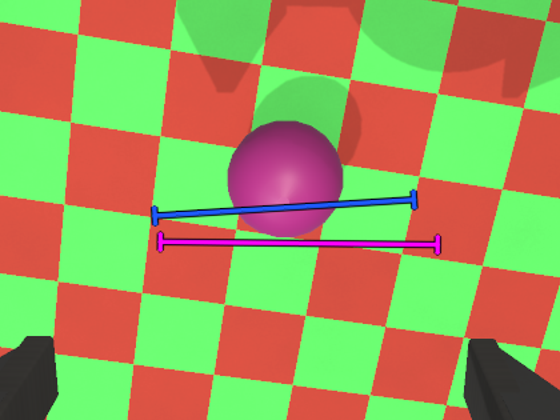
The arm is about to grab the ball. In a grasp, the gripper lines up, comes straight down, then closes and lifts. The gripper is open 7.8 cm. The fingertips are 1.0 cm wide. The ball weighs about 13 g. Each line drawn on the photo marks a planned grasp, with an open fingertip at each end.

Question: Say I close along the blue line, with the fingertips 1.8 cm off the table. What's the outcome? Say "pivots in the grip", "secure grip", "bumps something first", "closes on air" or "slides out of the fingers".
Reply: secure grip
